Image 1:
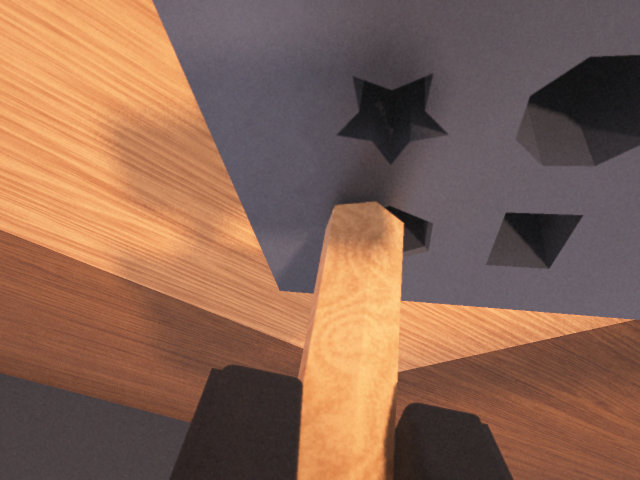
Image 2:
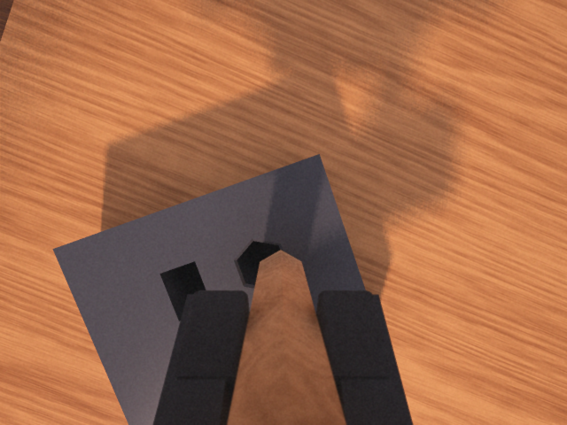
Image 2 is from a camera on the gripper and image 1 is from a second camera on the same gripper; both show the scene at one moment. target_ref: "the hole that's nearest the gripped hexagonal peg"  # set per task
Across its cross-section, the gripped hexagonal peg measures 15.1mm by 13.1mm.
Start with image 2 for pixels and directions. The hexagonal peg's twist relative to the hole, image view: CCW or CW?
CW

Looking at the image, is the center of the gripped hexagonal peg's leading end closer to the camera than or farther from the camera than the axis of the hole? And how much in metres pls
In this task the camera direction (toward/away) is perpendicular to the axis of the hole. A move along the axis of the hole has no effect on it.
farther, 0.0019 m

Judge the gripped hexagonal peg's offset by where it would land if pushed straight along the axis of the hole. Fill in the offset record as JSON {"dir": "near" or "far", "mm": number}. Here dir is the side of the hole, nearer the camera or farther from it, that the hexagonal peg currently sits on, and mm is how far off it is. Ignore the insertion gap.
{"dir": "far", "mm": 1.9}

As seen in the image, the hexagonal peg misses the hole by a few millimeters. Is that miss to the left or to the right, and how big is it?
To the right, 6.1 mm

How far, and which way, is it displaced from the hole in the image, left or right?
6.1 mm right

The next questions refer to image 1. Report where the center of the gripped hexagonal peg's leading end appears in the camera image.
(363, 222)

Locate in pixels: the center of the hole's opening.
(389, 236)

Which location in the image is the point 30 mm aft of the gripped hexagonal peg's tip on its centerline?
(345, 382)

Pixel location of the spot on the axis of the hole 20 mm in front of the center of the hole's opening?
(382, 331)

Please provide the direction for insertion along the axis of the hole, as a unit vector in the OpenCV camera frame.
[0.16, -0.80, 0.58]

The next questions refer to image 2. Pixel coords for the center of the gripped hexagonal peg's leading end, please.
(280, 272)

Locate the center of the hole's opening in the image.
(262, 265)

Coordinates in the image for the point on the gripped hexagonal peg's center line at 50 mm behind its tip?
(283, 354)

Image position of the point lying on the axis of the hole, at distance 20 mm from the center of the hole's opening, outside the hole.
(258, 285)

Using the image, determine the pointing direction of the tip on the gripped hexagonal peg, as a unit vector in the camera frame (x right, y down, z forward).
[-0.02, -0.10, 0.99]

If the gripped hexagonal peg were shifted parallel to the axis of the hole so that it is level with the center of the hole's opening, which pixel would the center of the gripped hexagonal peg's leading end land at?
(280, 272)

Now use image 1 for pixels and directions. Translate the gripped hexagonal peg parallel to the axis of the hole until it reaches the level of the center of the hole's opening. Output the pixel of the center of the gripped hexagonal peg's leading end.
(364, 221)
